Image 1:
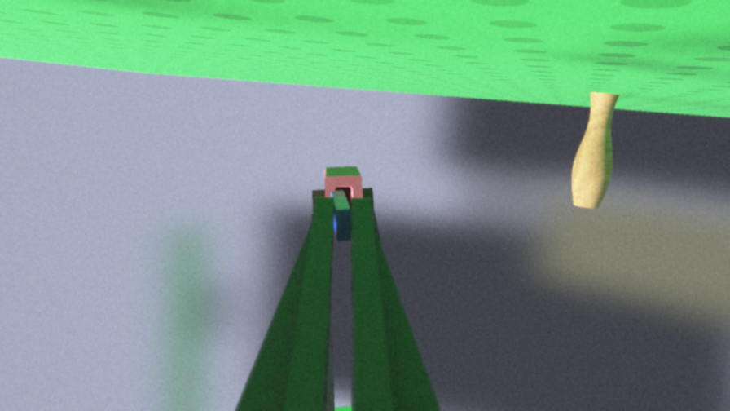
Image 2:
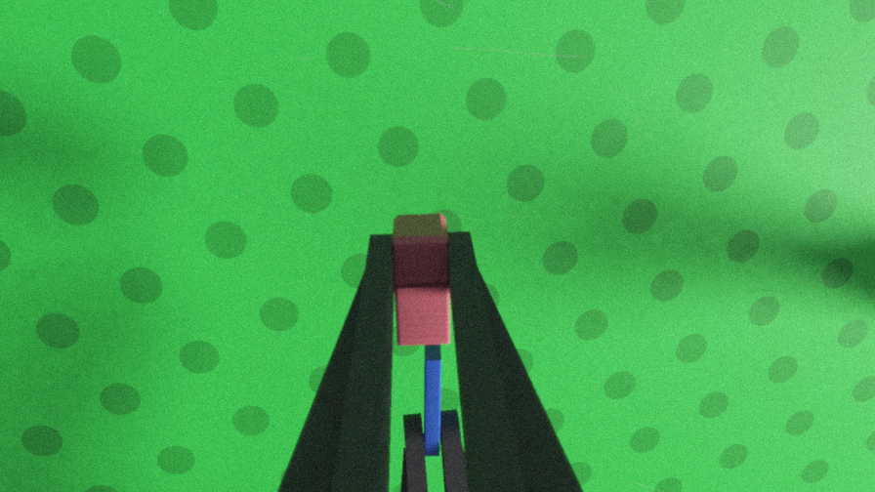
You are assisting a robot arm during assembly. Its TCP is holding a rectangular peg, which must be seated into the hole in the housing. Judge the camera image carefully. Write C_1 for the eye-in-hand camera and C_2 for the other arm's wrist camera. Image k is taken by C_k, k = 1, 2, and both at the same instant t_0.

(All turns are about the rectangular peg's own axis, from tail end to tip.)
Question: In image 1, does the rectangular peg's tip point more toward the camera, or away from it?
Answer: away

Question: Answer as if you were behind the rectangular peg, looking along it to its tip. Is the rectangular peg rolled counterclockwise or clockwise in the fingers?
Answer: counterclockwise

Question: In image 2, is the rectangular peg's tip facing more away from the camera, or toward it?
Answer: toward
